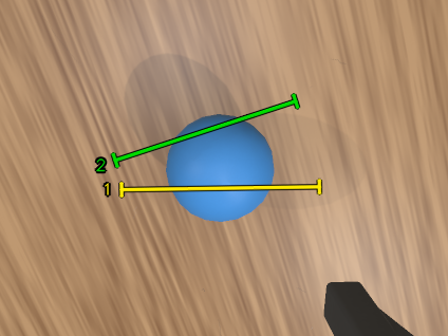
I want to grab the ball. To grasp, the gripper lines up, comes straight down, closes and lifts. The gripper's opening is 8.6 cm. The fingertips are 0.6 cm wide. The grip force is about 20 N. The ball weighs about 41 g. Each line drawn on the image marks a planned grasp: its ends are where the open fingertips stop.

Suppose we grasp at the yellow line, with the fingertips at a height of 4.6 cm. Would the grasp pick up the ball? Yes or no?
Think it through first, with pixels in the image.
Open fingertips: (121, 189) and (319, 186)
Way in: clear.
The fingers overlap it by 0.5 cm from their tips.
They meet a corner or a slope.
That's too steep for friction to hold.
Answer: No
